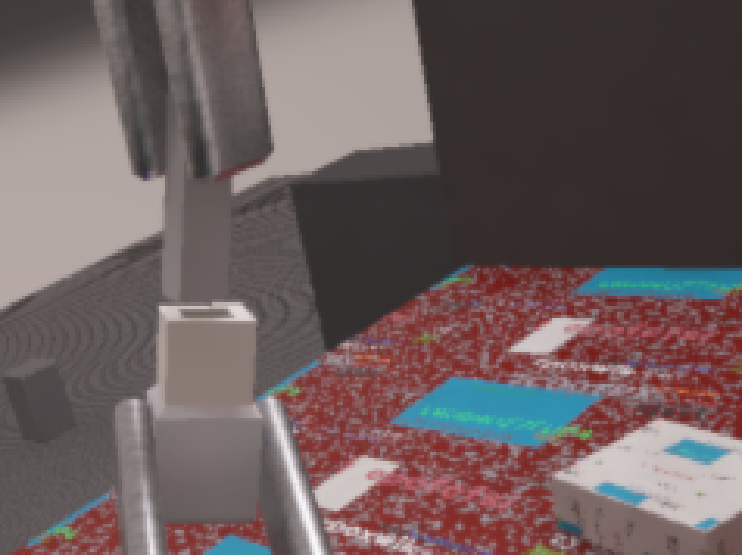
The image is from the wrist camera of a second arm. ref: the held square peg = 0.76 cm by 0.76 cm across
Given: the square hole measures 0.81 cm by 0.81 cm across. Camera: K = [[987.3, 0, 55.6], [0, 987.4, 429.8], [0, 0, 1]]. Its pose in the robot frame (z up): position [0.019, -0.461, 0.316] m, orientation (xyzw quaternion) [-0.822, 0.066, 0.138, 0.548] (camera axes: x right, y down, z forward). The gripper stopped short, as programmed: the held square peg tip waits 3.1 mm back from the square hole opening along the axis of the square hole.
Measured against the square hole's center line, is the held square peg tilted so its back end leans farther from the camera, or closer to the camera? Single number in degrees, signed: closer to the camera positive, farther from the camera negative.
2
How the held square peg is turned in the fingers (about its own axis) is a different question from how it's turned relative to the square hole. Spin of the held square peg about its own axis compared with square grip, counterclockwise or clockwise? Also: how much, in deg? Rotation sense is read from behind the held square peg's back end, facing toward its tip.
Can't tell exactly from this view: probably between 29 degrees clockwise and 0 degrees. A closer look or another angle would help.
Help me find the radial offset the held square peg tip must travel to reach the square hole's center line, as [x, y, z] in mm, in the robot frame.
[2.2, 3.4, -1.0]
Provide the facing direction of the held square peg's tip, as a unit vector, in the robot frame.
[-0.29, -0.05, -0.96]
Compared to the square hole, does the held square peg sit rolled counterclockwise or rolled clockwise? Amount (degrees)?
Unclear from this view: probably between 9 degrees counterclockwise and 38 degrees counterclockwise. I'd look again from closer, or from another side.
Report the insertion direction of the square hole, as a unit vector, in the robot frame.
[-0.29, -0.09, -0.95]
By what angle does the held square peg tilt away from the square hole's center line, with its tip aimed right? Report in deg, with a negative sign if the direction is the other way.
0
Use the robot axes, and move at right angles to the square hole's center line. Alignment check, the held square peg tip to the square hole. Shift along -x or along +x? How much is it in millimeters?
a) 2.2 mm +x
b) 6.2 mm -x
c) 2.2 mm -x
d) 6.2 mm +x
a
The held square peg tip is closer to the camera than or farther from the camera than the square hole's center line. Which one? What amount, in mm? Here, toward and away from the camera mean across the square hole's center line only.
Hard to tell from this view: probably between 9.0 mm closer and 2.0 mm farther. A closer look or another angle would help.
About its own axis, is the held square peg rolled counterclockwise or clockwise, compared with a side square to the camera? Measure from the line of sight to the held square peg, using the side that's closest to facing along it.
counterclockwise
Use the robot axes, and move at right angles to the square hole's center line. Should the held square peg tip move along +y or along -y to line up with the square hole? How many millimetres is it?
Unclear from this view: somewhere between 1.0 mm -y and 9.0 mm +y. I'd look again from closer, or from another side.
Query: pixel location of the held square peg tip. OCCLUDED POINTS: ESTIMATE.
(193, 297)
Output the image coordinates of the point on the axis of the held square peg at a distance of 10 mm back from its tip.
(196, 231)
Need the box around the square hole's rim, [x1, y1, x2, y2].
[177, 307, 235, 317]
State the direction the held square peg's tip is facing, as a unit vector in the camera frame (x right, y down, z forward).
[0.01, 0.94, 0.34]
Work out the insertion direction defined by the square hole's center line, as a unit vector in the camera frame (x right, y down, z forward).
[0.01, 0.95, 0.31]
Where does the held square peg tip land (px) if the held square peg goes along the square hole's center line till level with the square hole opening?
(192, 316)
